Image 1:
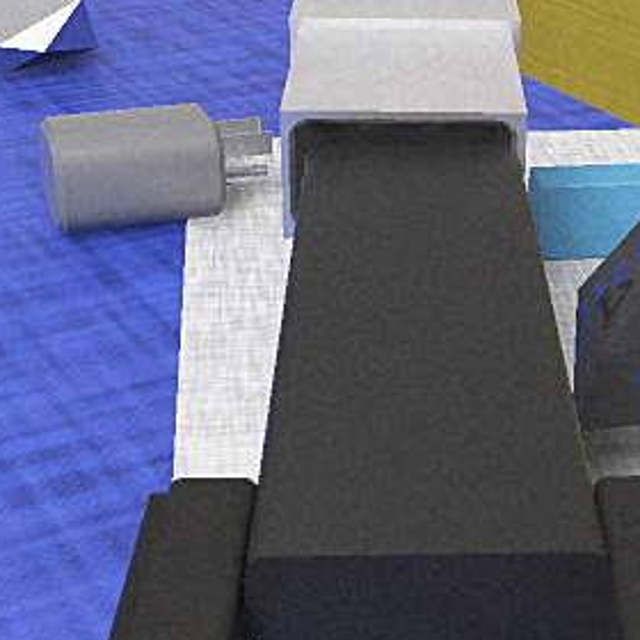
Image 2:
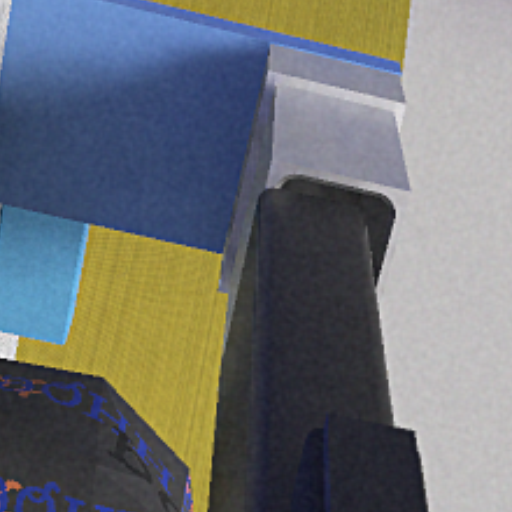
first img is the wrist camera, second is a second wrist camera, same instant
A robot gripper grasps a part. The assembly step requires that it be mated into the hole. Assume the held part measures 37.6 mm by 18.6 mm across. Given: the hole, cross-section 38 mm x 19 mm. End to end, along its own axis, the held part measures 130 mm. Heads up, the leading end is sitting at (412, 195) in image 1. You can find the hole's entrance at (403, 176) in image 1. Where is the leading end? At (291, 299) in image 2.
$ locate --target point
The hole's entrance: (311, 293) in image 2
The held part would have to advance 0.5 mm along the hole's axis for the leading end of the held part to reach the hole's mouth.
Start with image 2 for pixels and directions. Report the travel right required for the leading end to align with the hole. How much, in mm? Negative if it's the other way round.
+4

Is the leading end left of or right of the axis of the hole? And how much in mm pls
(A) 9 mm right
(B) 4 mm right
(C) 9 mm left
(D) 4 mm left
D
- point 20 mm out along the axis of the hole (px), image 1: (402, 218)
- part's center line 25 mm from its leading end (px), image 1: (414, 248)
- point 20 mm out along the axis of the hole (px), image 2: (312, 336)
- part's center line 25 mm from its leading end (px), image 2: (291, 356)
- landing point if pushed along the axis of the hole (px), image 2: (291, 298)
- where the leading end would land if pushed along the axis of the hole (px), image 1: (412, 194)

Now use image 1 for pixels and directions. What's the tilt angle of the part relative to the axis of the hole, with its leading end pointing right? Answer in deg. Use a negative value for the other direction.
-0.7

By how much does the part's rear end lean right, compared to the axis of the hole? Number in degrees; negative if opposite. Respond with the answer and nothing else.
+0.7
